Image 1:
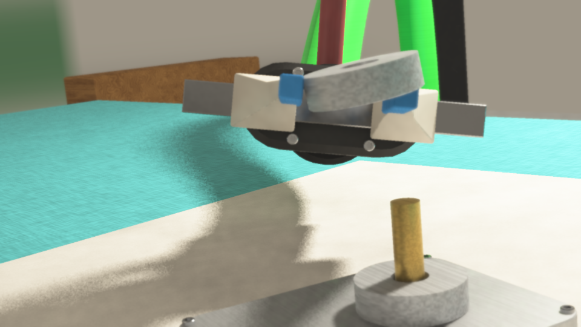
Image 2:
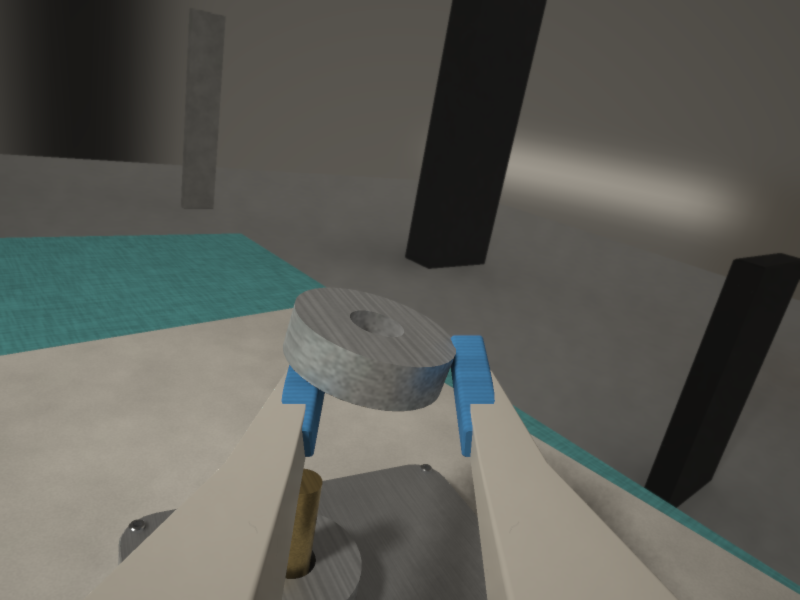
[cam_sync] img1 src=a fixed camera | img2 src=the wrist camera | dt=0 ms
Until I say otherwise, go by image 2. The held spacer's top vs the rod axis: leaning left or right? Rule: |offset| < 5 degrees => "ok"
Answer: right
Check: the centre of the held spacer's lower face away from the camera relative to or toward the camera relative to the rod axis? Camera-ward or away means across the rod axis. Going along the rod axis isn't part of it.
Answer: toward
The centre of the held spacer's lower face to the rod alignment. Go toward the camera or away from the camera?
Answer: away
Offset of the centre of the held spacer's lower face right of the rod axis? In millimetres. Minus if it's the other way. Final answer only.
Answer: 10.5
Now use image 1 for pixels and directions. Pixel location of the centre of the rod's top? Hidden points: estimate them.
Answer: (405, 201)
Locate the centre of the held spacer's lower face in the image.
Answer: (366, 96)
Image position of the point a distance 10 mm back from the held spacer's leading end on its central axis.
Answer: (360, 67)
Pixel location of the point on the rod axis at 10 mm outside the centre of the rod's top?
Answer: (403, 172)
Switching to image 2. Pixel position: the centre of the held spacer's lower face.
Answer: (363, 364)
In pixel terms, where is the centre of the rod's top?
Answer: (303, 480)
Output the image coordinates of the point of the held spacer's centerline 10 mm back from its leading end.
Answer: (375, 328)
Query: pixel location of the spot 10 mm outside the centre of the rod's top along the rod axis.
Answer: (307, 449)
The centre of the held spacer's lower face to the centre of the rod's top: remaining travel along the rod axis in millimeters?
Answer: 36.7 mm
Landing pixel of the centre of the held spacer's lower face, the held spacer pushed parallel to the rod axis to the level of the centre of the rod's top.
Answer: (342, 488)
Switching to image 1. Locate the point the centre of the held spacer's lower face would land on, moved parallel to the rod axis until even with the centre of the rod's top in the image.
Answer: (374, 203)
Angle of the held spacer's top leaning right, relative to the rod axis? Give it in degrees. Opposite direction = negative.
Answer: -7.9
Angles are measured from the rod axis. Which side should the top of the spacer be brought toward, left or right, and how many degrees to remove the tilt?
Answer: Right, 7.9°
